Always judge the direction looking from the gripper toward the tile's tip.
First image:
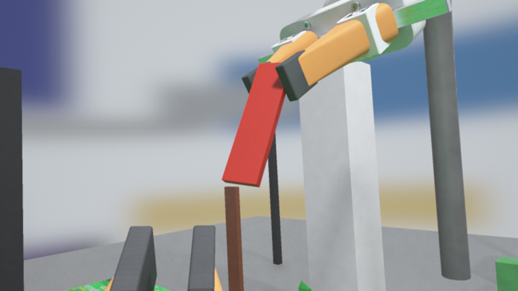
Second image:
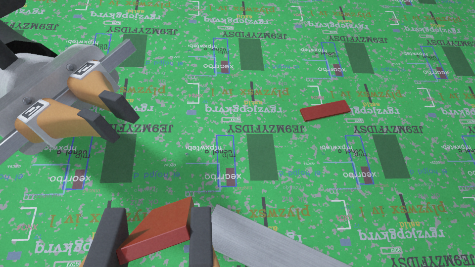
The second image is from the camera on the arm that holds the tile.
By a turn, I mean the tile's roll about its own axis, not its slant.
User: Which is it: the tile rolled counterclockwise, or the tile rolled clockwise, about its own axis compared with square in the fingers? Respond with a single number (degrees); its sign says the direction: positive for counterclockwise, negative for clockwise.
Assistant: 19
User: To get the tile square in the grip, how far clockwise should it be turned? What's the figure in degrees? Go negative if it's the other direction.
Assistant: 19
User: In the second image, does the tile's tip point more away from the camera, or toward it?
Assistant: Away
